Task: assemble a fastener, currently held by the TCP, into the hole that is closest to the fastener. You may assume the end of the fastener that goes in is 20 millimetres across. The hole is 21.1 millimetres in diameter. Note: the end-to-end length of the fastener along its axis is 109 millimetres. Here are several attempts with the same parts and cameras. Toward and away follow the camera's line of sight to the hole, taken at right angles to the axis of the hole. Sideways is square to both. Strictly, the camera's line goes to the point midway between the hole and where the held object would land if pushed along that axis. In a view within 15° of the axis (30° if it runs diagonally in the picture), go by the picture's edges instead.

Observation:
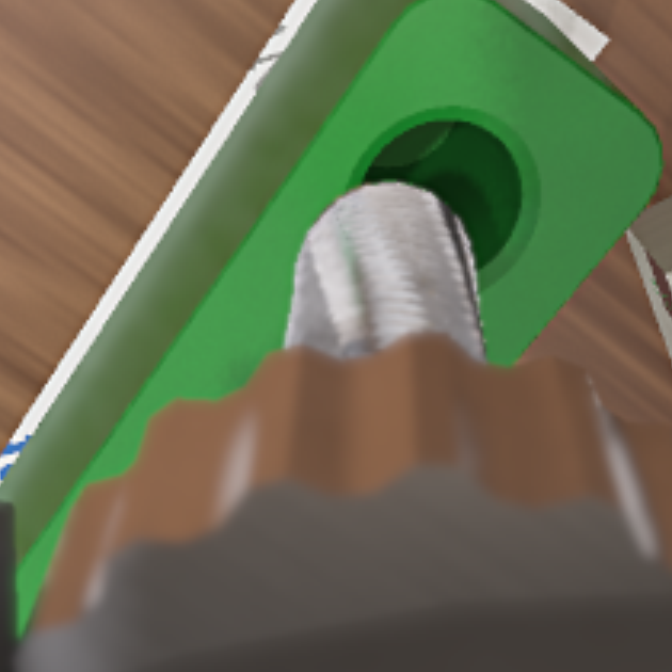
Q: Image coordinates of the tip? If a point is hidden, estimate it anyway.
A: [383, 265]

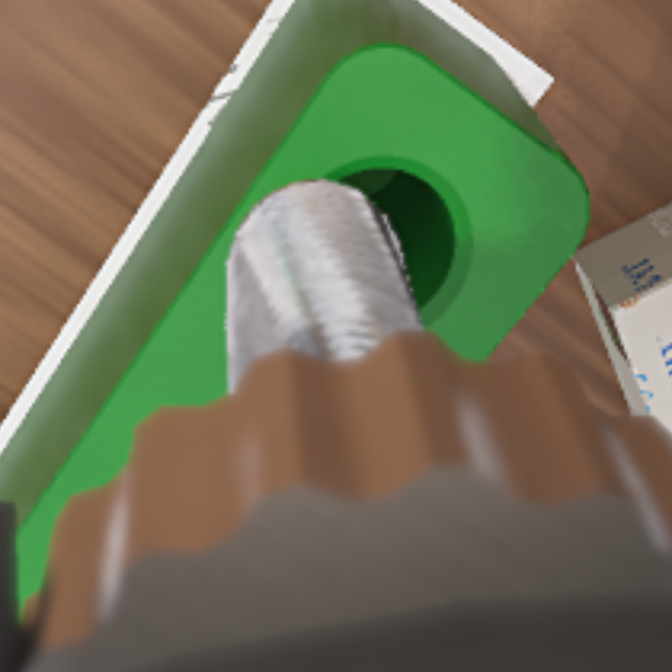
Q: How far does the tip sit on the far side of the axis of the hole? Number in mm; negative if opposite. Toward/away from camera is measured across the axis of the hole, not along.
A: -8.9
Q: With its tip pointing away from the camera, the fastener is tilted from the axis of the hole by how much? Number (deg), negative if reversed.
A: 0
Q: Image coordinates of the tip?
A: [311, 262]
